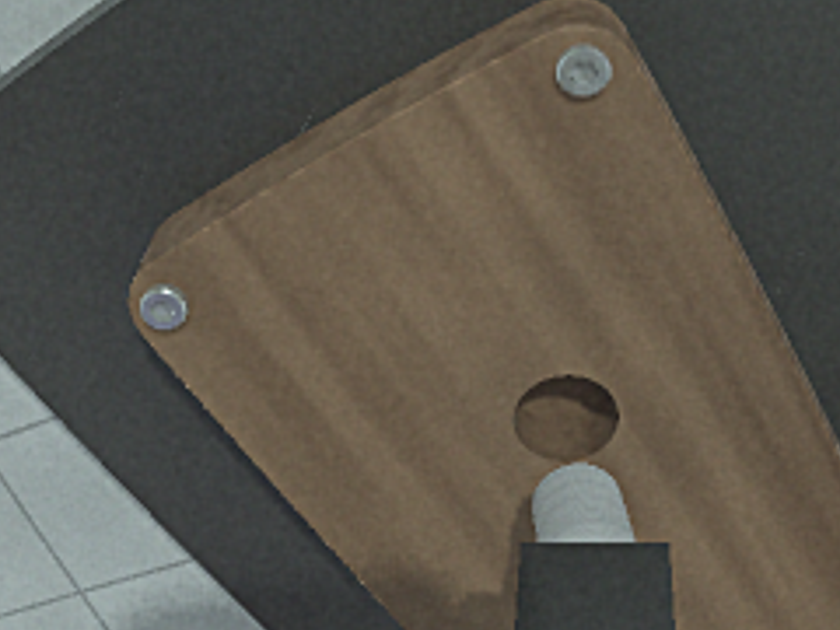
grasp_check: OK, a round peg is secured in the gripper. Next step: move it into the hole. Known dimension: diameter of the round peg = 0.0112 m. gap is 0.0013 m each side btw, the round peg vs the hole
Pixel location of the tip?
(576, 503)

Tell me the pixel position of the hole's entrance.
(566, 419)

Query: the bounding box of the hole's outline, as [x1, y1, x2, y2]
[513, 375, 618, 461]

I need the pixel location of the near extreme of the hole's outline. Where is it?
(561, 375)

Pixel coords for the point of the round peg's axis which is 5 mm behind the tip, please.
(581, 524)

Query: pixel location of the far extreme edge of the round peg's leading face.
(581, 541)

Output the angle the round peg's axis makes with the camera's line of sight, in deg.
30

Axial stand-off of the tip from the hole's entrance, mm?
12 mm

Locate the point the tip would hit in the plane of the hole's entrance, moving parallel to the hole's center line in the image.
(570, 445)

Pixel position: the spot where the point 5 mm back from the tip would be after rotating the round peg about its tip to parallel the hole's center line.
(579, 529)

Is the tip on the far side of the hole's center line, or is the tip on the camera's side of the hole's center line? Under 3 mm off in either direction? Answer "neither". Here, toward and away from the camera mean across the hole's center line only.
far side

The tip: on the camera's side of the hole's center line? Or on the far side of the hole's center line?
far side

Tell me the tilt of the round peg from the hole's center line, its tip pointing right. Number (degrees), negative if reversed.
-4

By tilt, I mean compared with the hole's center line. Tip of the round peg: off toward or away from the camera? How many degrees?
Away, 9°

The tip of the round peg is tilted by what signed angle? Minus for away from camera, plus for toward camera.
-9°

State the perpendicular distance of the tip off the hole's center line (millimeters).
4
